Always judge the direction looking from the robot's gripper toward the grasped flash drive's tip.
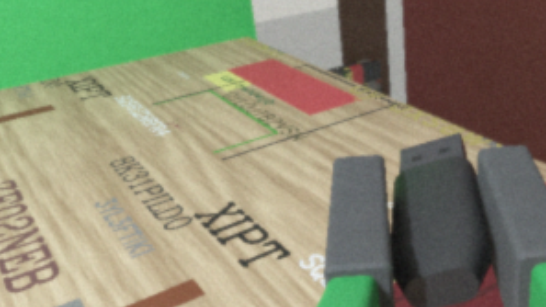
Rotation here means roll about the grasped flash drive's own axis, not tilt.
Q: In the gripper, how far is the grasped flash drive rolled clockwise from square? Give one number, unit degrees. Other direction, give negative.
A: -16
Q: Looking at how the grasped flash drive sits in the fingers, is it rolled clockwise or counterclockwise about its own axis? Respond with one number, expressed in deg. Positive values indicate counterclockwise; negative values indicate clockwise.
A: 16
